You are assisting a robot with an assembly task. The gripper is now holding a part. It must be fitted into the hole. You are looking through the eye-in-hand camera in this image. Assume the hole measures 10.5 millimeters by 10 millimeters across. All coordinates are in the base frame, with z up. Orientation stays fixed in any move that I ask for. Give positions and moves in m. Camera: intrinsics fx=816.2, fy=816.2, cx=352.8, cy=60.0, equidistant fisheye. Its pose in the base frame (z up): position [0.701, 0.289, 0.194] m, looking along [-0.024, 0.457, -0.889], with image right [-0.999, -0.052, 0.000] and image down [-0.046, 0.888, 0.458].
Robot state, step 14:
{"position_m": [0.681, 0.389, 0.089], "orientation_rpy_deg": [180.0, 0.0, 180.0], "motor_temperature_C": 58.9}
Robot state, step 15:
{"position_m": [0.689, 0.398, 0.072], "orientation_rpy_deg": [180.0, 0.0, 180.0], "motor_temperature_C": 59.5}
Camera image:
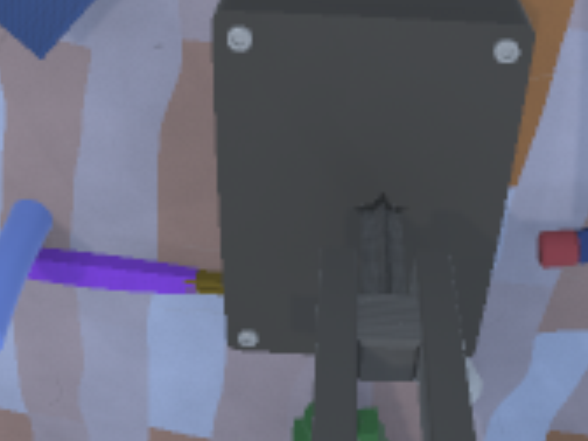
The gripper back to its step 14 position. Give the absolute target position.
[0.681, 0.389, 0.089]
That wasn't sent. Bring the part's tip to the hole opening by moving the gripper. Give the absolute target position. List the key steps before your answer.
Now at [0.689, 0.398, 0.072]
Move by [0.000, 0.000, -0.001]
x: 0.689 + 0.000 = 0.689
y: 0.398 + 0.000 = 0.398
z: 0.072 - 0.001 = 0.071
Answer: [0.689, 0.398, 0.071]
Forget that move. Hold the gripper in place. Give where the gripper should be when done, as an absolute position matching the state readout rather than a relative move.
[0.689, 0.398, 0.072]
